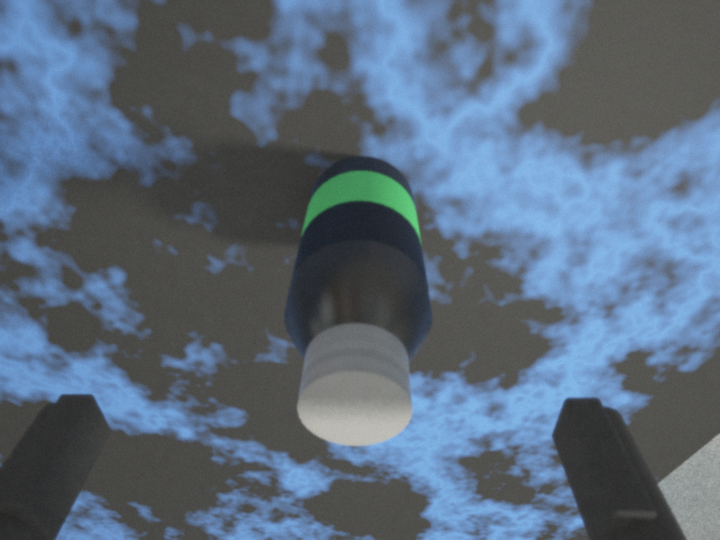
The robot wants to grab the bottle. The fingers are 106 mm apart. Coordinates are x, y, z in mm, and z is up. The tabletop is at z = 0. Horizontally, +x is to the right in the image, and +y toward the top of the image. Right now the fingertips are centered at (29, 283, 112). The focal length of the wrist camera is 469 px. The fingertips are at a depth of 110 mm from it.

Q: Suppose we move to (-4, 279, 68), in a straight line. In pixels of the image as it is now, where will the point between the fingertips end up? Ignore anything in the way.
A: (232, 306)

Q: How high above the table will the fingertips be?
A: 68 mm

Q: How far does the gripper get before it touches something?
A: About 43 mm

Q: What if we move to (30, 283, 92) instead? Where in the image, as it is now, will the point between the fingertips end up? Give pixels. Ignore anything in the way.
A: (337, 354)

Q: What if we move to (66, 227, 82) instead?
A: (444, 446)

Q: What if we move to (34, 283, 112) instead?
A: (350, 415)

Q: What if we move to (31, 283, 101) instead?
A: (337, 377)

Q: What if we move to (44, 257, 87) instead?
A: (383, 402)

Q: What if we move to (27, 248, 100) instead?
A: (329, 456)

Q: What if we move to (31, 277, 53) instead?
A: (347, 282)
